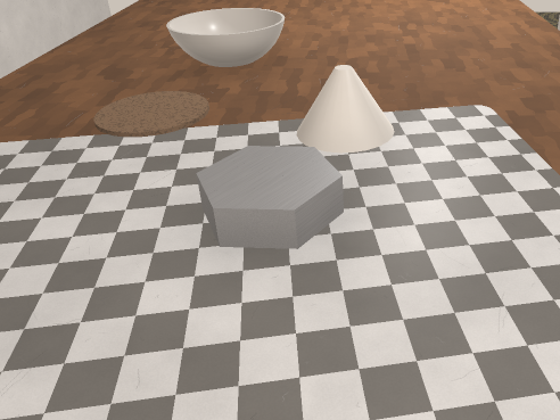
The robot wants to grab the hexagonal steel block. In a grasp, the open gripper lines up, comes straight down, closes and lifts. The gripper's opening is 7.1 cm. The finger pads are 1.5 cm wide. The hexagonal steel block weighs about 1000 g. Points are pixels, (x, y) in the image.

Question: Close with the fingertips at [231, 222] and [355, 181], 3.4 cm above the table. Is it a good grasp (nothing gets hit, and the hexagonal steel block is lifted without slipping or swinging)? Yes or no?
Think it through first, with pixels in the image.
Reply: Way in: clear.
Between the pads: nothing. They close 0.9 cm short of it.
Answer: No
